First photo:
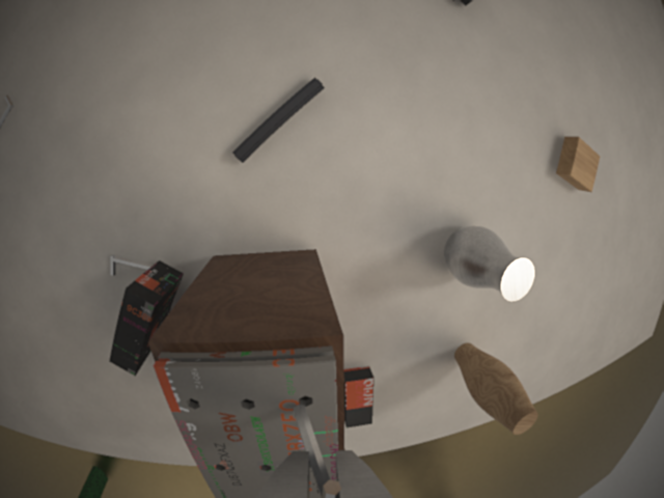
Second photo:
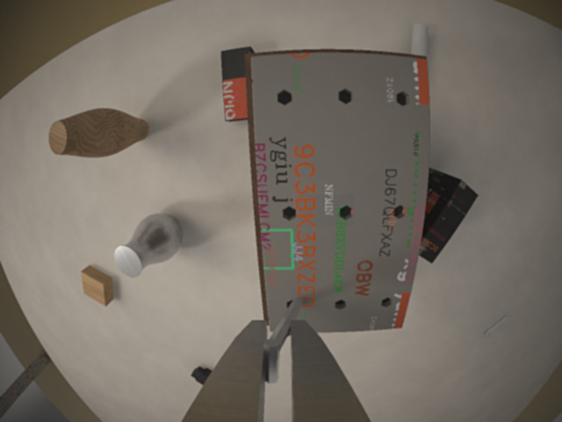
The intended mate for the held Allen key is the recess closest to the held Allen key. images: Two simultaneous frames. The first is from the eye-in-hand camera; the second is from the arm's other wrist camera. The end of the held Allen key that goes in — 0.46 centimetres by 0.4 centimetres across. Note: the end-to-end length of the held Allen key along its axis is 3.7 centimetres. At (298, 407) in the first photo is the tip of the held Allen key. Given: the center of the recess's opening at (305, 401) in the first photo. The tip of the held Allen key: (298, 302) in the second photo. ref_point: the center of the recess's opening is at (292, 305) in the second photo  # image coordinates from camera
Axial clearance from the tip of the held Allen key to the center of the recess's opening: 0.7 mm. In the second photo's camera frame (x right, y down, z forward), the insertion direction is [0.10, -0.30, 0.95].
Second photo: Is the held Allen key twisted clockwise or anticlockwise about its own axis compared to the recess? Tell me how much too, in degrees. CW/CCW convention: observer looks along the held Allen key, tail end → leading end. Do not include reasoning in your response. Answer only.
clockwise, 2 degrees

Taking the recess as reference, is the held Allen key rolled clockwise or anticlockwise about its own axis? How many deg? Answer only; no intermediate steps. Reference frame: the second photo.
clockwise, 2 degrees

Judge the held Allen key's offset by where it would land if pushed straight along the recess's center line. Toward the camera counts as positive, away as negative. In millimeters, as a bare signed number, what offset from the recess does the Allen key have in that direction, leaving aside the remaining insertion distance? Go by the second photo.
2.3

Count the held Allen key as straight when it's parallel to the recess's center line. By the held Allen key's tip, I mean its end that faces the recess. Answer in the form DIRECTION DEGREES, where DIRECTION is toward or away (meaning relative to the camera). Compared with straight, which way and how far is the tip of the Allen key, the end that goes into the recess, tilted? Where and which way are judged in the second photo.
away 12

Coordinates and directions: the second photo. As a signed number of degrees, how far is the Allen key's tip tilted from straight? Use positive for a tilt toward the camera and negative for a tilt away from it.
-12°

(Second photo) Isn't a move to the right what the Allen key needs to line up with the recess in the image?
No

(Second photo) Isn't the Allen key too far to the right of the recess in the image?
Yes

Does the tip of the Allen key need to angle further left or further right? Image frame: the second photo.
Further left

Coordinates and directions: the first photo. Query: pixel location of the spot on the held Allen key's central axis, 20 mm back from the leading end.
(315, 458)

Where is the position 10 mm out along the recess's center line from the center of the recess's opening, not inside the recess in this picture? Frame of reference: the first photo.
(307, 422)

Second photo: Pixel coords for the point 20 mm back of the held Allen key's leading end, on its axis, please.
(285, 325)

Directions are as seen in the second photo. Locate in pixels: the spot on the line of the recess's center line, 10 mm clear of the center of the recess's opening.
(290, 320)

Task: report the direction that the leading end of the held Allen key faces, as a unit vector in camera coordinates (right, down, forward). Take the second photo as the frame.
[0.28, -0.08, 0.96]

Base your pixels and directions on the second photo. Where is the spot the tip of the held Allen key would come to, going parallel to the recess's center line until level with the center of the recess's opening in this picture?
(298, 301)

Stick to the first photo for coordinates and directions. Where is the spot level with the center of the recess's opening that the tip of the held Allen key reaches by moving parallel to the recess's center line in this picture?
(298, 406)
